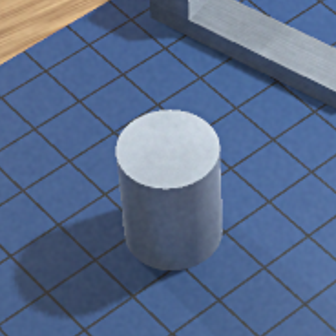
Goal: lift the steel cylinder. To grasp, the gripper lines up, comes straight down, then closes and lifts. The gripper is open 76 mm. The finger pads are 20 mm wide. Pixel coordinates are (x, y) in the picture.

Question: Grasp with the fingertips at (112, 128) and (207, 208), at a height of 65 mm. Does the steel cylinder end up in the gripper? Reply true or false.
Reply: true
